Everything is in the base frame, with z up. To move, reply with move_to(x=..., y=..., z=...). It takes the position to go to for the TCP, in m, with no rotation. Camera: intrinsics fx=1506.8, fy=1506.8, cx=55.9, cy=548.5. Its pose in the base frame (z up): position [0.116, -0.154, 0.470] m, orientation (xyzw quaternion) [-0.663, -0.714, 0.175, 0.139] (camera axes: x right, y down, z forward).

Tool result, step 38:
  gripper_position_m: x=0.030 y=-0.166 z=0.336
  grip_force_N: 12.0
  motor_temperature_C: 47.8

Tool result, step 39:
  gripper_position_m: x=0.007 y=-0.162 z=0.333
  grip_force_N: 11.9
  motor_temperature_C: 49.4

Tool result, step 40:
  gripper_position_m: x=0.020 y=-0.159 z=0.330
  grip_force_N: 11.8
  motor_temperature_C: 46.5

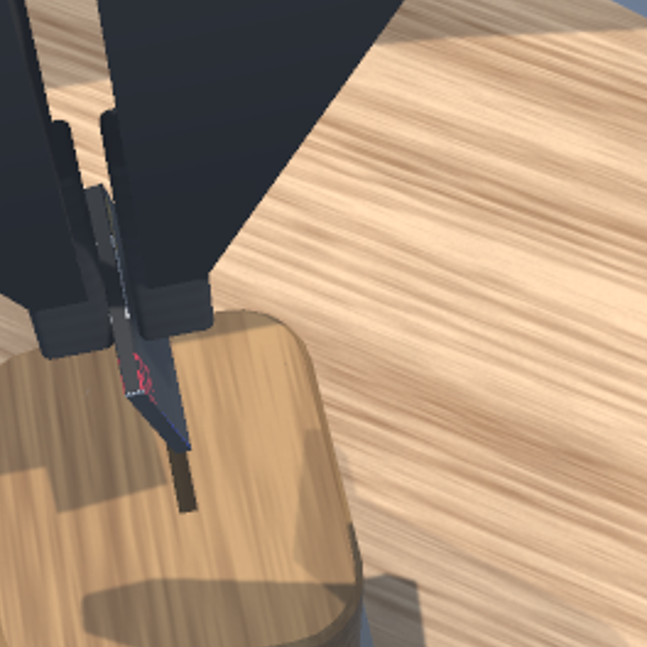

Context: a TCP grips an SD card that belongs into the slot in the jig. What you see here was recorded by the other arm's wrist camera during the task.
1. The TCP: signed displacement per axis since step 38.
x=-0.010 y=0.007 z=-0.006
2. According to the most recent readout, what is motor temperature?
46.5 C
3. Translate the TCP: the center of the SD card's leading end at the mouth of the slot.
move_to(x=0.021, y=-0.157, z=0.313)
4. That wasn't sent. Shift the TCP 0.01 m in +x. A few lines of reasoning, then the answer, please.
Now at x=0.020 y=-0.159 z=0.330
Move by x=0.010 y=0.000 z=0.000
x: 0.020 + 0.010 = 0.030
y: -0.159 + 0.000 = -0.159
z: 0.330 + 0.000 = 0.330
Answer: move_to(x=0.030, y=-0.159, z=0.330)
